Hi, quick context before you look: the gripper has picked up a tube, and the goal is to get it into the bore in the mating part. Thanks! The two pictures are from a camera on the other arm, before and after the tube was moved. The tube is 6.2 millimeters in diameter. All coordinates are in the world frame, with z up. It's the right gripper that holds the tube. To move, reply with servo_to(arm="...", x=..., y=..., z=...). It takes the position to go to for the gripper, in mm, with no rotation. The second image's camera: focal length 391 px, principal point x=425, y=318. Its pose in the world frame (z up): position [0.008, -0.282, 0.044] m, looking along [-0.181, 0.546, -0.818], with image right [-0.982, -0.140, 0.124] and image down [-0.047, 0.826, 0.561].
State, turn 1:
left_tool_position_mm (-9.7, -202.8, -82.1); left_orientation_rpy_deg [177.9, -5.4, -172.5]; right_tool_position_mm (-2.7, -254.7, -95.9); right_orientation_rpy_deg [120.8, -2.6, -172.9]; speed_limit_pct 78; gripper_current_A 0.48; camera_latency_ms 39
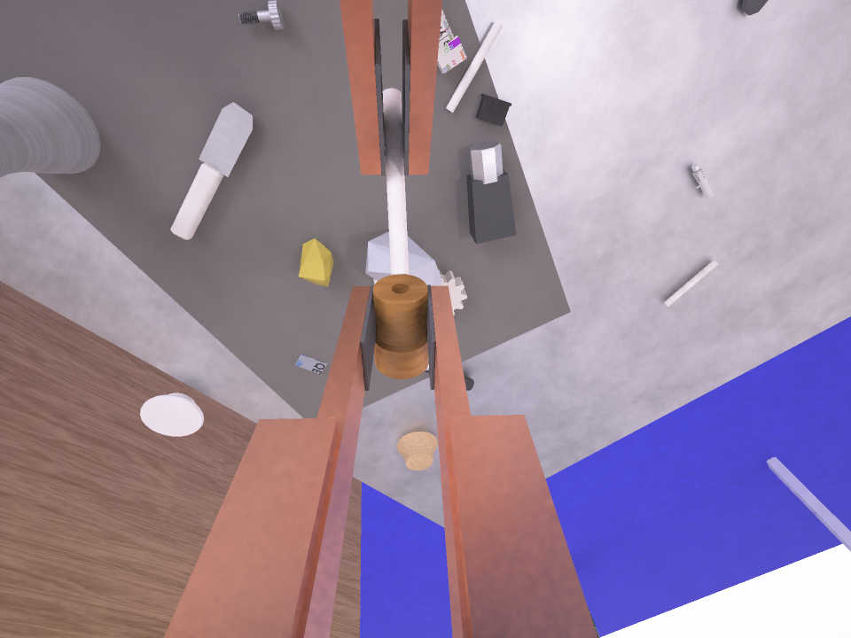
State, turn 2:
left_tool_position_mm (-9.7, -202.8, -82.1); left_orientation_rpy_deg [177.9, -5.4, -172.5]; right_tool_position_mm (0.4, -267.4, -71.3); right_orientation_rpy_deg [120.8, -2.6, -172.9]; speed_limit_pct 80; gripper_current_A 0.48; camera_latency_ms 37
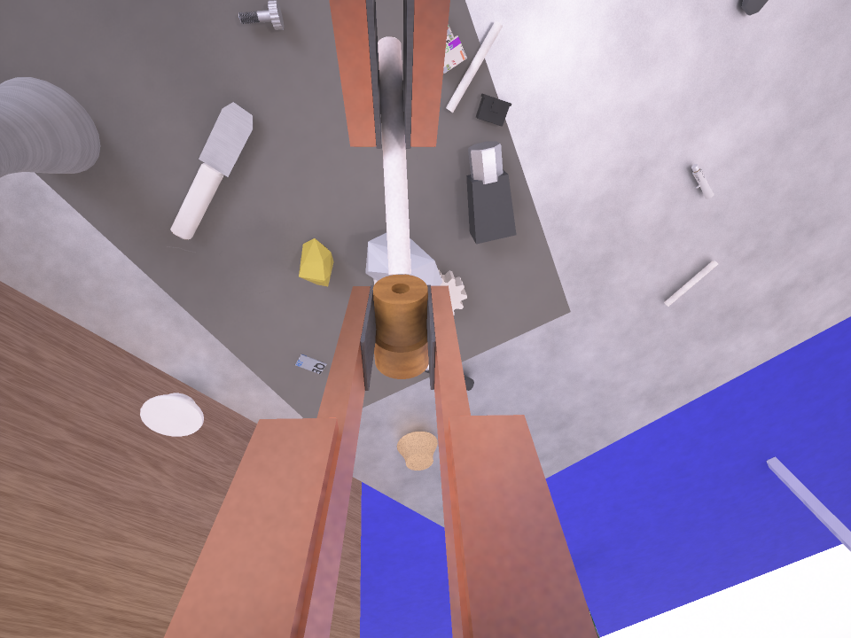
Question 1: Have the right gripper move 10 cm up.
servo_to(arm="right", x=0.4, y=-267.4, z=28.7)
